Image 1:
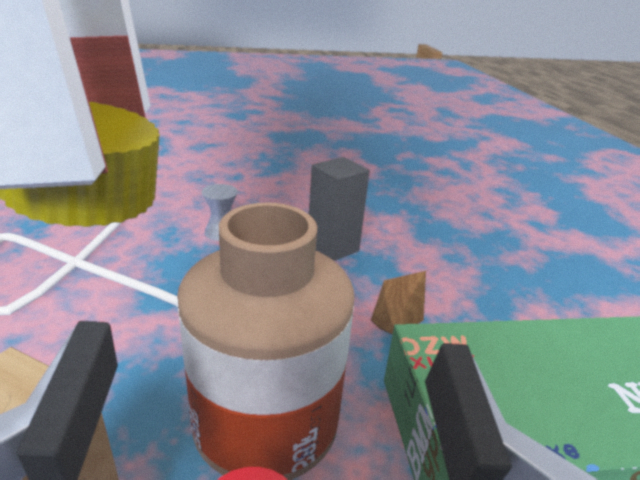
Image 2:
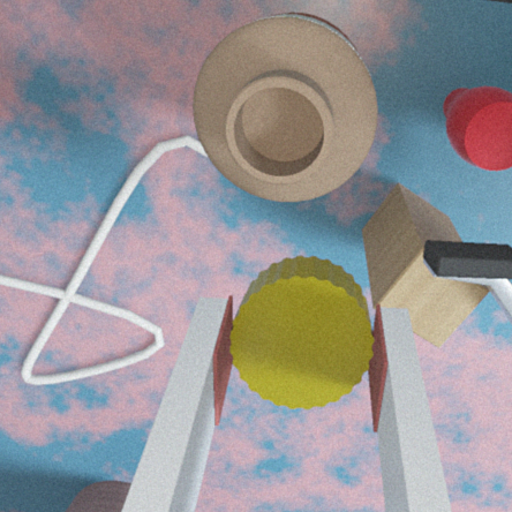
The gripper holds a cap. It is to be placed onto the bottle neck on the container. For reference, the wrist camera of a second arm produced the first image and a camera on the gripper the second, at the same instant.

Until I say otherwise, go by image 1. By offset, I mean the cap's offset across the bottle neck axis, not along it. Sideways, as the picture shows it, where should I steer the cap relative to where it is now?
Further right

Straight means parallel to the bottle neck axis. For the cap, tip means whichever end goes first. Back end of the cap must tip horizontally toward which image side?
Left

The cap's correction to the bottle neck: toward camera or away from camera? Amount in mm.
Away from camera, 0.6 mm.

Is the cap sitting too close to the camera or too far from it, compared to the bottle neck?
Too close
